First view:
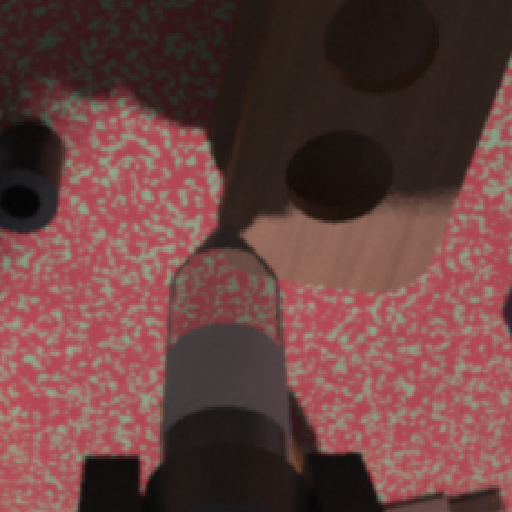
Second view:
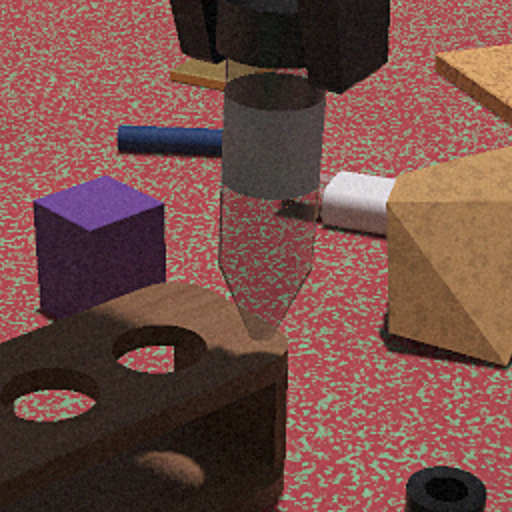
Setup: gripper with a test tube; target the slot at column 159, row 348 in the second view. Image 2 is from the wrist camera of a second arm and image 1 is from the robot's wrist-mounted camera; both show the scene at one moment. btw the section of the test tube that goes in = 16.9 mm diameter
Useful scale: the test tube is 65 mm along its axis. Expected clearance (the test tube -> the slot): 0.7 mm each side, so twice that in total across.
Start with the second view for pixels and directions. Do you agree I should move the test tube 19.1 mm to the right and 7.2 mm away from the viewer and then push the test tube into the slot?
Not yet. That move goes the wrong way. Shift the test tube 19.1 mm to the left and 7.2 mm away from the viewer. Then push it straight in.
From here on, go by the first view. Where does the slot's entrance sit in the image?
[339, 178]
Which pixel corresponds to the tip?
[224, 235]
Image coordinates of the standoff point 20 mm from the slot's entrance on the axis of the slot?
[357, 250]
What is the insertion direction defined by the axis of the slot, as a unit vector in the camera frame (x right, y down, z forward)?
[0.03, -0.64, 0.77]
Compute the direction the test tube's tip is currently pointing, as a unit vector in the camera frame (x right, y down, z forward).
[0.08, -0.64, 0.77]
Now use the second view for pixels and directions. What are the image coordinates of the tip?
[261, 335]
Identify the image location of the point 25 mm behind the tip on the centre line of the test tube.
[268, 213]
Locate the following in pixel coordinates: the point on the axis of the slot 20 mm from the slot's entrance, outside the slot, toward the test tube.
[157, 254]
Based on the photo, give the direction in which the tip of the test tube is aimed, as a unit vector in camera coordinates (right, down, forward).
[-0.01, 0.85, 0.52]
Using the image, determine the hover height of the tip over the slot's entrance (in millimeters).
6.9
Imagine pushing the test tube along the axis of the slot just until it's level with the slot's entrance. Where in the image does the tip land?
[260, 367]
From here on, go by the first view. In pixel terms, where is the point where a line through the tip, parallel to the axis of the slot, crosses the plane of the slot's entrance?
[222, 211]
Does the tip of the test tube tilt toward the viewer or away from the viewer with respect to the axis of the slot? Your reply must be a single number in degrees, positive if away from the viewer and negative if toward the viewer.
0.6
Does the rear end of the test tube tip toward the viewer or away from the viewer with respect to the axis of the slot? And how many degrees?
0.6° toward
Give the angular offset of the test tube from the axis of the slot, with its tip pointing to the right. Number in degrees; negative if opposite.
2.5
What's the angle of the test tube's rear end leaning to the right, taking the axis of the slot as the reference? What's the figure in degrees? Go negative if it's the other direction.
-2.5
